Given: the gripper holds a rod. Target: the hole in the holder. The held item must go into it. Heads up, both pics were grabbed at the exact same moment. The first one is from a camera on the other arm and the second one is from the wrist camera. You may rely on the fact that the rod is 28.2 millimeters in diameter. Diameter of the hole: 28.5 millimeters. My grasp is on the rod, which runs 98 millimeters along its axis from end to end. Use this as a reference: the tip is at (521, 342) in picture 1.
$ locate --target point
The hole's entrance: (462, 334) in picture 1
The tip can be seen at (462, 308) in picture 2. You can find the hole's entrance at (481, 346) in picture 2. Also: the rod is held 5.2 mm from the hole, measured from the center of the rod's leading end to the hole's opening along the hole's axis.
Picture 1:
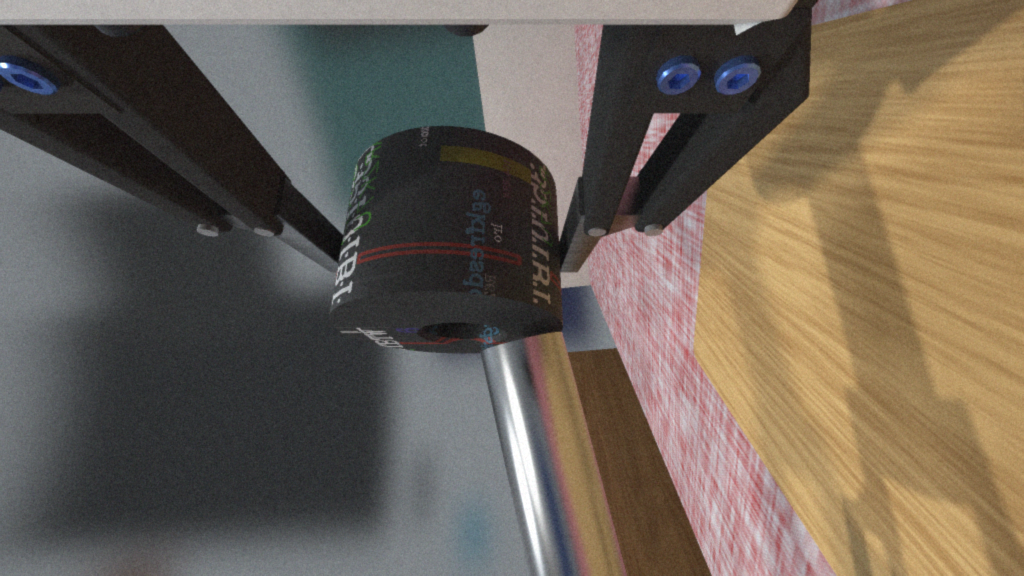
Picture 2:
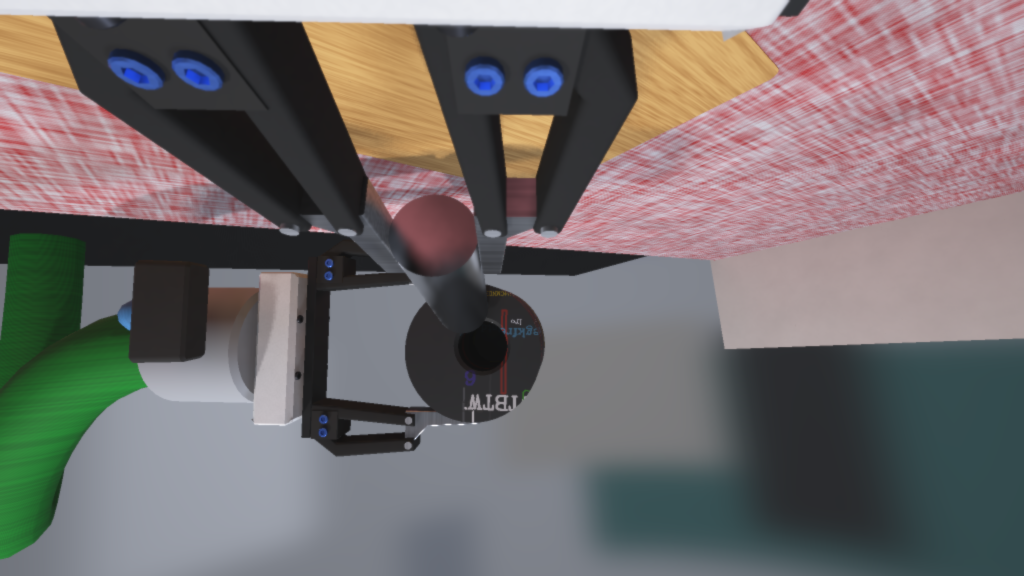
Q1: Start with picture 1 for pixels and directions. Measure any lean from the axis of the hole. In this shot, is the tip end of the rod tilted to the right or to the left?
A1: It's tilted to the left.
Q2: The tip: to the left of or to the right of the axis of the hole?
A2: Right
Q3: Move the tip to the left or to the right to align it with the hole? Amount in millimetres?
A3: 21 mm left
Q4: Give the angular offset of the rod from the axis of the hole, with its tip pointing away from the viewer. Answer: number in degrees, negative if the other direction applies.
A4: -8
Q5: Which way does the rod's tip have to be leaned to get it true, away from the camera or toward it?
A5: Away
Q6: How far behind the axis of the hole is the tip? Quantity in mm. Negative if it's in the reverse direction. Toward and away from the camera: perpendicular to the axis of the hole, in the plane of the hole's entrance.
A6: -11
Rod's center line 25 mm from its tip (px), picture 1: (539, 418)
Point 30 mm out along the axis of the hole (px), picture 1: (458, 421)
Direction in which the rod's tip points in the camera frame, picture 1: [-0.23, -0.95, 0.21]
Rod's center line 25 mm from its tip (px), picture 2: (458, 296)
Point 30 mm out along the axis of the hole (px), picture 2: (469, 351)
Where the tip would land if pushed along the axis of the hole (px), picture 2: (465, 308)
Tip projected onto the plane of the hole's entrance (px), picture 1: (521, 327)
